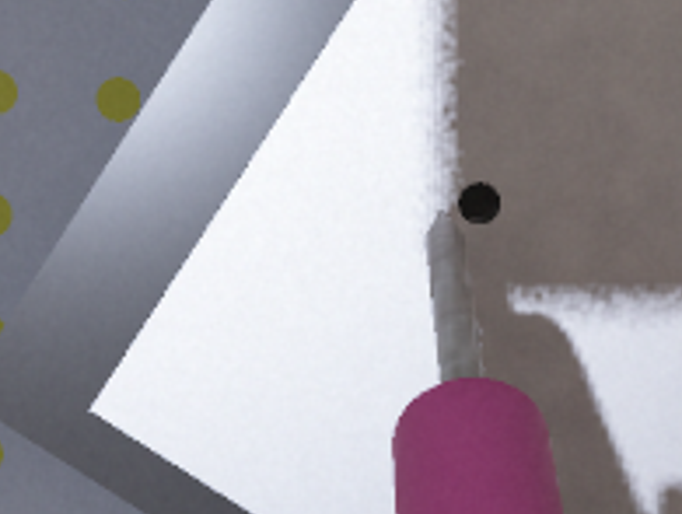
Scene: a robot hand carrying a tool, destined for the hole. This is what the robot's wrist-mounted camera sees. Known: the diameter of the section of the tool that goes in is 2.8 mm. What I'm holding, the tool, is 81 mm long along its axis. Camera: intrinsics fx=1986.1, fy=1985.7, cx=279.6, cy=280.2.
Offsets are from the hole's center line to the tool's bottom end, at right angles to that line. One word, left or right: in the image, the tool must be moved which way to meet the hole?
right
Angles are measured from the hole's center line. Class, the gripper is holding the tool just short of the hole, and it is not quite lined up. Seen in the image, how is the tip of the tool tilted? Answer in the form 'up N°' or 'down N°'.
up 21°
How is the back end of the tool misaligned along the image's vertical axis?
Tilted down
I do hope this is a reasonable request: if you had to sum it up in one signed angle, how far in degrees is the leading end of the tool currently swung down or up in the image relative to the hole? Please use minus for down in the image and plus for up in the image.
+21°
